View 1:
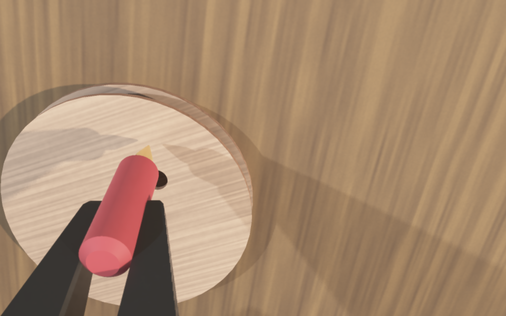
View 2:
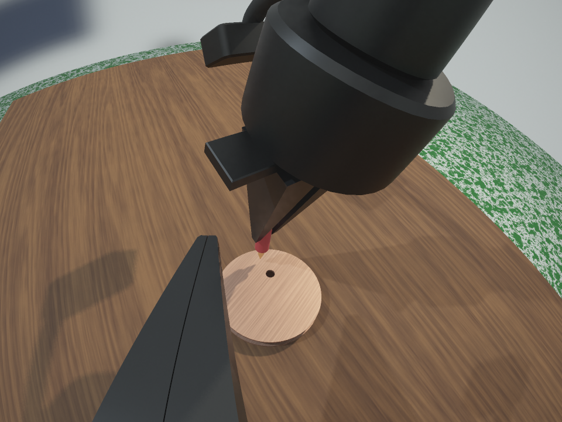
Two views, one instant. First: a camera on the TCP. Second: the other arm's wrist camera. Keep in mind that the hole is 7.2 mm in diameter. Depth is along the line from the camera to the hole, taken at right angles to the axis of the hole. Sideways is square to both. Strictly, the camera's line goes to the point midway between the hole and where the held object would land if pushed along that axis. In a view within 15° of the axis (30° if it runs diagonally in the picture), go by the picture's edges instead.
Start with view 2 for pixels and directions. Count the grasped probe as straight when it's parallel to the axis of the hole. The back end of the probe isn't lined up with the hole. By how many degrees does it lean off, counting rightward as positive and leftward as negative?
+3°
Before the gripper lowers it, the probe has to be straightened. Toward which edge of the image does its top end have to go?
Left
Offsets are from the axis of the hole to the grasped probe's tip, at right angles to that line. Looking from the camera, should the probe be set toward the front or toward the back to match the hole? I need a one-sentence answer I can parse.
It should be set toward the front.
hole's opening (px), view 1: (156, 179)
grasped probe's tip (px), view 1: (148, 146)
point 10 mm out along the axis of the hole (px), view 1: (149, 196)
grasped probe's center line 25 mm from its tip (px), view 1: (130, 192)
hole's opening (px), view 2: (270, 273)
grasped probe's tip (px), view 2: (260, 258)
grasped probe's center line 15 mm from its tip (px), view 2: (261, 247)
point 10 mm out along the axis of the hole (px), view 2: (271, 266)
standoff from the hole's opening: 4.6 mm
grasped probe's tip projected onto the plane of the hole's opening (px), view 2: (260, 261)
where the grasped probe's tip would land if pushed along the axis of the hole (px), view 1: (151, 139)
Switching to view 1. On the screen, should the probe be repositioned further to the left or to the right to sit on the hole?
It should be repositioned further to the right.
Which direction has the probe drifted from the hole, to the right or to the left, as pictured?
It has drifted to the left.
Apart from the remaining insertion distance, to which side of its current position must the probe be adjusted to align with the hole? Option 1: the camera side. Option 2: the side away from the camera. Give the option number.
2
